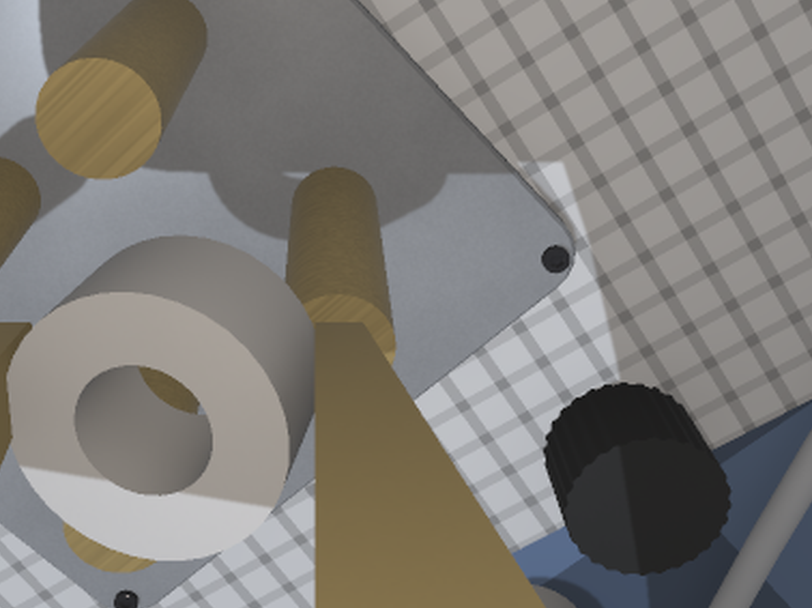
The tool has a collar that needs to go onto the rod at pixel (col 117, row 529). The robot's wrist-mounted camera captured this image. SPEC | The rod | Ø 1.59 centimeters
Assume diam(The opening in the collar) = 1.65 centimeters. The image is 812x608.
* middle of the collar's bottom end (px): x=194, y=357
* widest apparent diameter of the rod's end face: 109 px
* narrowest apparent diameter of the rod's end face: 88 px
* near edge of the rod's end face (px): x=128, y=485
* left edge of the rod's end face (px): x=64, y=516
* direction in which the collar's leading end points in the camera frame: [0.21, -0.28, 0.94]
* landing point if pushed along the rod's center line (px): x=200, y=333
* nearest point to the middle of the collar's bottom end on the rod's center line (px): x=108, y=559
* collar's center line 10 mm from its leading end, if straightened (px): x=184, y=400

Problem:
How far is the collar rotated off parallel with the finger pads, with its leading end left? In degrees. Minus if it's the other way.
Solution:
-12.0

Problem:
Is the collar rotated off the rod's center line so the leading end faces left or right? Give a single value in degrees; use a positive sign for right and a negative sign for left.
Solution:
11.7

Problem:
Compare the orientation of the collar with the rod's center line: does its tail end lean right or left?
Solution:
left

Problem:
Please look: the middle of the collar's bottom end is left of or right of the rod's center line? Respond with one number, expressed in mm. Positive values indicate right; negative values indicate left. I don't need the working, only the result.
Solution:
4.1

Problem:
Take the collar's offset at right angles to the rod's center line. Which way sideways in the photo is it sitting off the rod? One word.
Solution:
right

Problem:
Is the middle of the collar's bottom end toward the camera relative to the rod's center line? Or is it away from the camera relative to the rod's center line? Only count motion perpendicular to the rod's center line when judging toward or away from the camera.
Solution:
toward

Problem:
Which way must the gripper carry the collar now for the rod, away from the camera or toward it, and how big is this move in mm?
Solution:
Away from the camera, 34.7 mm.
